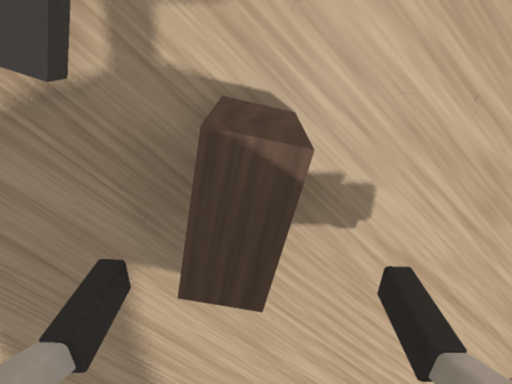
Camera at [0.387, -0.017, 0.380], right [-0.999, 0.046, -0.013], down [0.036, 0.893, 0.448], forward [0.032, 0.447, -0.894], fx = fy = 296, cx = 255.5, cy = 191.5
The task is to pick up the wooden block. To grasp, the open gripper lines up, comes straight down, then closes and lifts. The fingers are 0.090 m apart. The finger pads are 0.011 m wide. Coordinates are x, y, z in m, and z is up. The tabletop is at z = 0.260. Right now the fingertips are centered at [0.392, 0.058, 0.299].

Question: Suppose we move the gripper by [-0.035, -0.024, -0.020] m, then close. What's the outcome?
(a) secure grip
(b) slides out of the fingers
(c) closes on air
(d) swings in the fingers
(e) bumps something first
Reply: e

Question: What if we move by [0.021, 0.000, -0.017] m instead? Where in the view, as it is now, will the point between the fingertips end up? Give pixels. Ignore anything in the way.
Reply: [204, 249]

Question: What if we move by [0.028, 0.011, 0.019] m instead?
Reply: [168, 347]

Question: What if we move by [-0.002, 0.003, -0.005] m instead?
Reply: [260, 274]

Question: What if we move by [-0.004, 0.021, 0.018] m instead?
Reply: [269, 363]
